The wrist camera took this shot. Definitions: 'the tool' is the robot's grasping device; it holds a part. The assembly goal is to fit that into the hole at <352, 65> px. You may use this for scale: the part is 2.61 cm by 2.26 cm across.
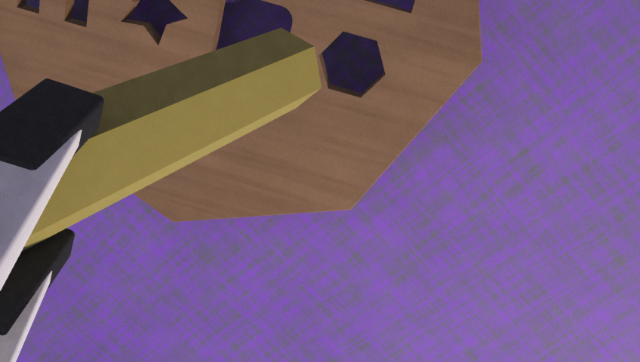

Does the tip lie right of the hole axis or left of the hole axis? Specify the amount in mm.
Left, 16 mm
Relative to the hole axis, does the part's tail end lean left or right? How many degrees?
Left, 24°
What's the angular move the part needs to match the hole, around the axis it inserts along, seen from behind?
6 degrees counterclockwise
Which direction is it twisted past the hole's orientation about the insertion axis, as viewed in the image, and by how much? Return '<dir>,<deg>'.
clockwise,6
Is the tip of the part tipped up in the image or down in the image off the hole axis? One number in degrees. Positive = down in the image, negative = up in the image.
-3
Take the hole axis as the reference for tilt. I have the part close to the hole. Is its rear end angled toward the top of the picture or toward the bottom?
Bottom
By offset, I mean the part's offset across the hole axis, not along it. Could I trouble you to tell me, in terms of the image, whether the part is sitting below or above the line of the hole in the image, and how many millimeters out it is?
Above, 8 mm
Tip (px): [288, 68]
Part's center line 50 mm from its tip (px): [179, 116]
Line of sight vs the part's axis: 39°
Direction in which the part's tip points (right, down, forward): [0.53, -0.38, 0.75]
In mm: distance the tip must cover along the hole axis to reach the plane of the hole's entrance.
Unclear when looking along the axis: probably 34 to 61 mm. A look from the side would help.
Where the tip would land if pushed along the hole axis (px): [311, 42]
